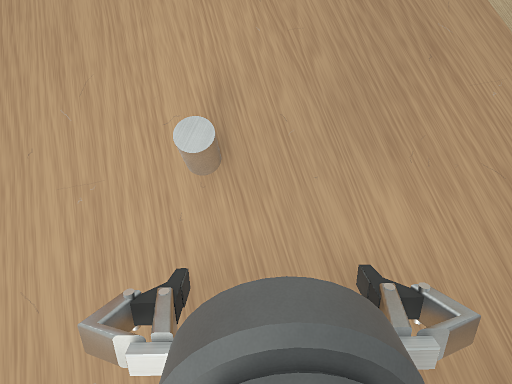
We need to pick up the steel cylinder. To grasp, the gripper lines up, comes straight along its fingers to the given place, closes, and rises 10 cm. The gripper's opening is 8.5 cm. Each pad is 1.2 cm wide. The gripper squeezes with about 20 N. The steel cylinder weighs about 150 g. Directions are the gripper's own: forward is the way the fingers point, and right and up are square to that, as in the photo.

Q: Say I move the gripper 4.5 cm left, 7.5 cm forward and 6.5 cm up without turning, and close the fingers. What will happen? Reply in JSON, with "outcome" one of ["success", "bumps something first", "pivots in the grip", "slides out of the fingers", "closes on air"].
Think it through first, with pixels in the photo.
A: Open fingertips: (135, 127) and (263, 125)
Their height above the table: 2.8 cm
Way in: clear.
The fingers overlap it by 1.5 cm from their tips.
Width at the pads: 2.5 cm
Once gripped, the pads press on it head-on.
Weight: about 150 g
Center of mass: (199, 147)
The pads can hold that.
Answer: {"outcome": "success"}
